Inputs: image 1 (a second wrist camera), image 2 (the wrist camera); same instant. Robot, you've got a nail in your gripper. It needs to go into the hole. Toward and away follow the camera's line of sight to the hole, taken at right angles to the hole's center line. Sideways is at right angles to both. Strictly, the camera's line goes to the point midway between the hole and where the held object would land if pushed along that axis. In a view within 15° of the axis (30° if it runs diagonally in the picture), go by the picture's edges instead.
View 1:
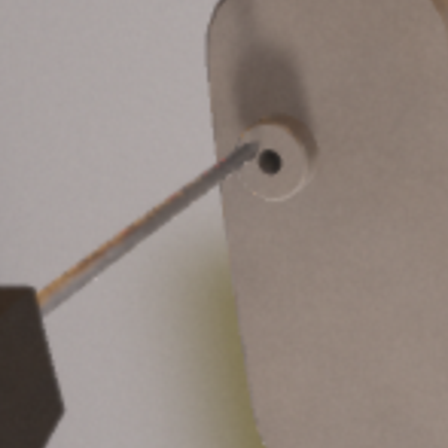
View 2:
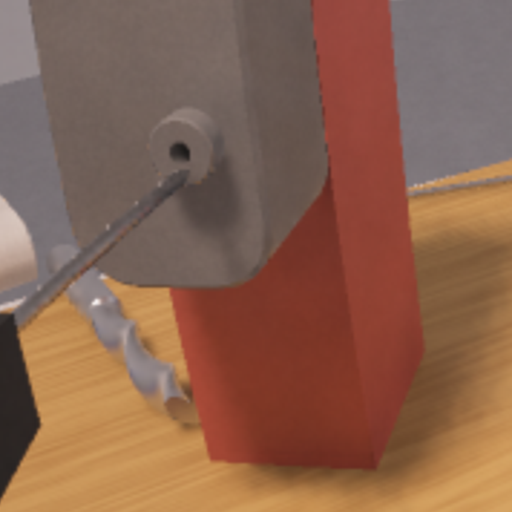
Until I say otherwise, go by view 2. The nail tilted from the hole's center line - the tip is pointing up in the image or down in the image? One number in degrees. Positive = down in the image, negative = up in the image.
+1
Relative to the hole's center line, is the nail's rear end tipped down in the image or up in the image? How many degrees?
Up, 1 deg
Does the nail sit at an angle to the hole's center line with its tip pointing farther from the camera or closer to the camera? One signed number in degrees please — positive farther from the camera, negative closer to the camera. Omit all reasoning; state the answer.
+3
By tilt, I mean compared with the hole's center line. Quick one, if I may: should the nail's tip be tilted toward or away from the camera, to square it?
Toward
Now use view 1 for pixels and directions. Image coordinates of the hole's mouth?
(269, 161)
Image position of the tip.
(259, 143)
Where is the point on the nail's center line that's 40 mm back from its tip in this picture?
(97, 262)
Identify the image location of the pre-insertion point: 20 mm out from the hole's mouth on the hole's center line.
(202, 207)
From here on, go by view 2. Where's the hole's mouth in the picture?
(179, 153)
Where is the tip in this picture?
(188, 169)
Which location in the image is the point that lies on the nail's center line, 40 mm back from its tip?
(56, 285)
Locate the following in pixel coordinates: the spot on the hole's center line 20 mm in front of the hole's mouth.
(116, 209)
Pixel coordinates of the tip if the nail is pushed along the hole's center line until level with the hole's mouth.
(188, 169)
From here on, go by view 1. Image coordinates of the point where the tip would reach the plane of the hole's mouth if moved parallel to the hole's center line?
(260, 143)
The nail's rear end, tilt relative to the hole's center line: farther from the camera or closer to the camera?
Farther
